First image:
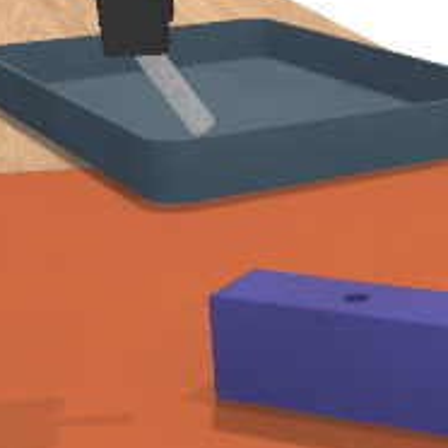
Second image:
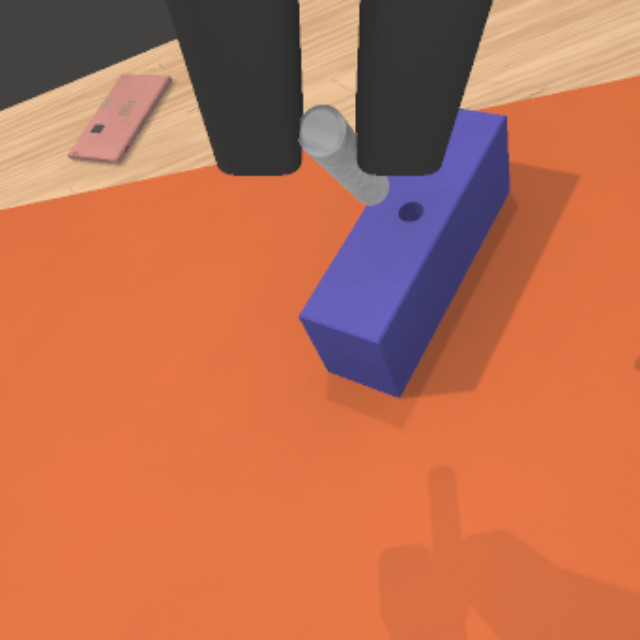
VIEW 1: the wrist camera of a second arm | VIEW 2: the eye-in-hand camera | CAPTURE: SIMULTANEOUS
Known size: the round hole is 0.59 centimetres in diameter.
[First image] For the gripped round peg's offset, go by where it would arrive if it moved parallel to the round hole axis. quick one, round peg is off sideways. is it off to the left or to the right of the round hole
to the left

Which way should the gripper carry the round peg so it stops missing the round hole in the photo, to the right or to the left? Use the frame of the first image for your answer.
It should carry it to the right.

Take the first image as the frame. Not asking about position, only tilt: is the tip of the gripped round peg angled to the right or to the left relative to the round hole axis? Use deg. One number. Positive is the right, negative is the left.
33
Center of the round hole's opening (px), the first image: (356, 298)
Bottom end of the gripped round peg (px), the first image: (206, 130)
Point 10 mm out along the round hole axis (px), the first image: (354, 256)
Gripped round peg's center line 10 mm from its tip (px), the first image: (178, 93)
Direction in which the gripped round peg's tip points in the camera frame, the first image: [0.56, 0.79, 0.26]
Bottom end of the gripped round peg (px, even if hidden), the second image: (372, 188)
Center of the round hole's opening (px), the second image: (410, 211)
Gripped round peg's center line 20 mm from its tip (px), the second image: (345, 157)
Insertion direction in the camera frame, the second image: [0.26, 0.47, 0.85]
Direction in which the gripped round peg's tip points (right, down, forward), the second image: [0.23, -0.08, 0.97]
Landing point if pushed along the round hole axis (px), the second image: (412, 326)
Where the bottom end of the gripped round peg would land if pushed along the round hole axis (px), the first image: (218, 303)
